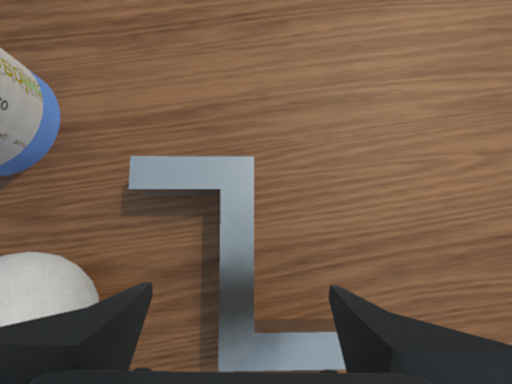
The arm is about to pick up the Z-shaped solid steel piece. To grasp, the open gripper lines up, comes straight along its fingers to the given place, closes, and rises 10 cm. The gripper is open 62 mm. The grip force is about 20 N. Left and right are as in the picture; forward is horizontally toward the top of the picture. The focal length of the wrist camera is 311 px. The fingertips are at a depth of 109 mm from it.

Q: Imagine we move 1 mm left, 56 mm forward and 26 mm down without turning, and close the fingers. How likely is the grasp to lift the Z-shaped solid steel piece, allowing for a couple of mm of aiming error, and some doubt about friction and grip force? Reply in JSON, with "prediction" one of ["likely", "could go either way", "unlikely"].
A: {"prediction": "unlikely"}
